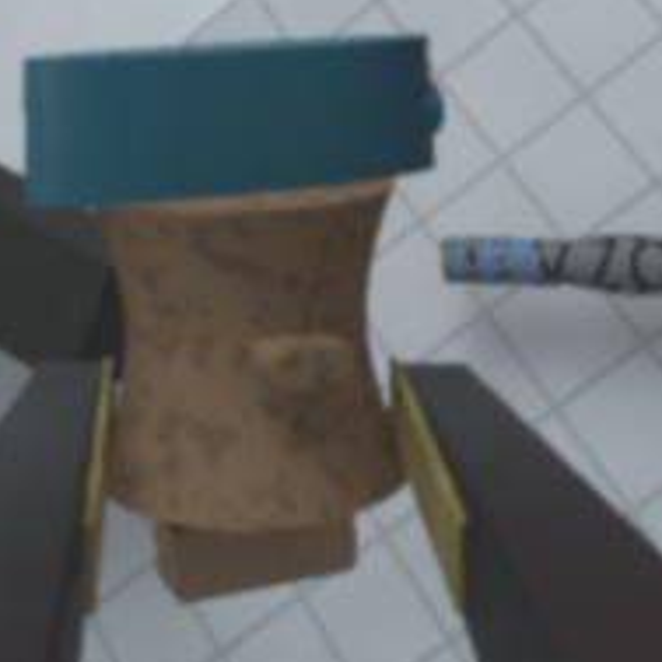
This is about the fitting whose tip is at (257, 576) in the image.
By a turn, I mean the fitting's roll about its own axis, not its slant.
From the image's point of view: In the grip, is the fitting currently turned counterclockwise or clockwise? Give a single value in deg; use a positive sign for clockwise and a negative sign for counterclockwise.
-19.1
